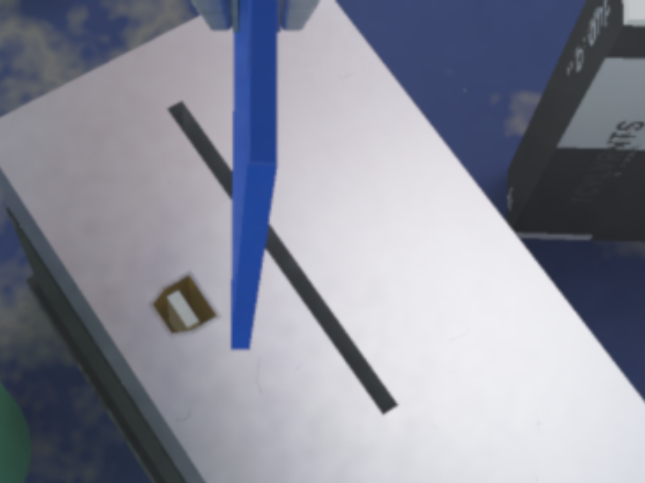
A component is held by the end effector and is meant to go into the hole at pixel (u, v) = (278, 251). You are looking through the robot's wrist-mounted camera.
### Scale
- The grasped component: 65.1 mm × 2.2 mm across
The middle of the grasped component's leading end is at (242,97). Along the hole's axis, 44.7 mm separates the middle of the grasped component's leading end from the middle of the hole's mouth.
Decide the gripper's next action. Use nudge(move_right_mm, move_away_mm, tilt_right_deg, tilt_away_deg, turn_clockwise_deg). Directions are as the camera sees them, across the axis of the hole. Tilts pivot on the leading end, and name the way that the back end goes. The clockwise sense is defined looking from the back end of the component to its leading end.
nudge(7.6, 2.0, 0, 1, -33)
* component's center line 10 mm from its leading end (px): (245,44)
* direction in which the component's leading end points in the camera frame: [-0.07, 0.25, 0.97]
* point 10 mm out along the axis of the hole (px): (283,223)
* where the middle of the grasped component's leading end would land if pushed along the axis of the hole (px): (232,257)
